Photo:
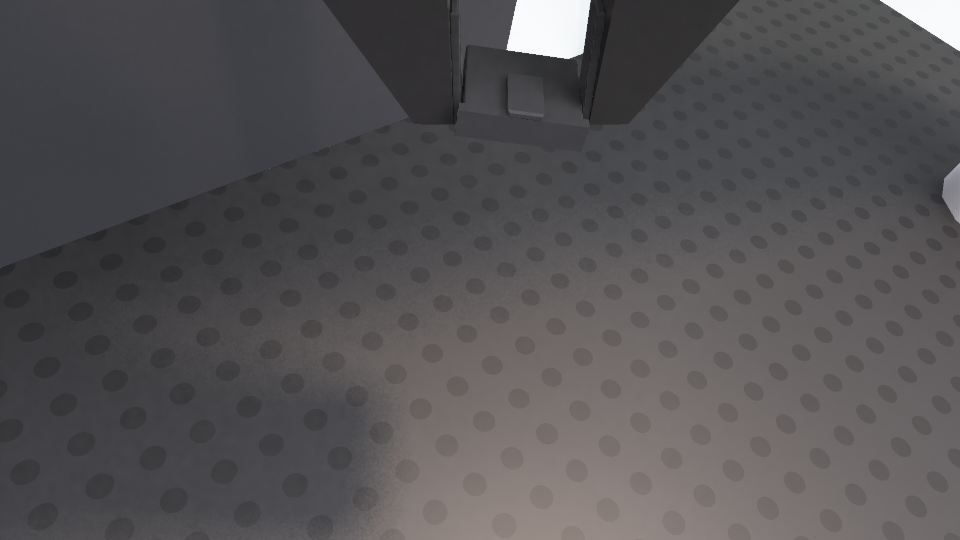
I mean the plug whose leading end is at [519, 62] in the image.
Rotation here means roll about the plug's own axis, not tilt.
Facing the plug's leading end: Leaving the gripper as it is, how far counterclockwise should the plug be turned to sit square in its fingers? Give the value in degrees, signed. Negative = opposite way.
-9
